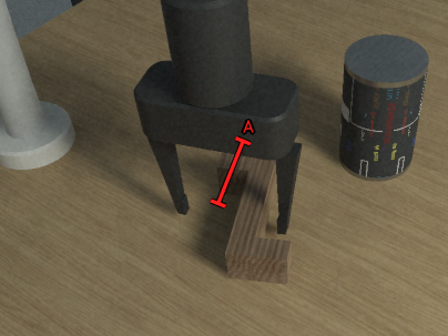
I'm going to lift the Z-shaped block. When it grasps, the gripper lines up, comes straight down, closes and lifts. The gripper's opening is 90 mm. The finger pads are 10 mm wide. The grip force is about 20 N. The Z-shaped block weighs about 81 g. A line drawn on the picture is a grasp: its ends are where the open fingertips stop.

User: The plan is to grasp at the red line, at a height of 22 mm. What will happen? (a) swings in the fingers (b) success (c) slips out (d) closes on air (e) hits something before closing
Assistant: b
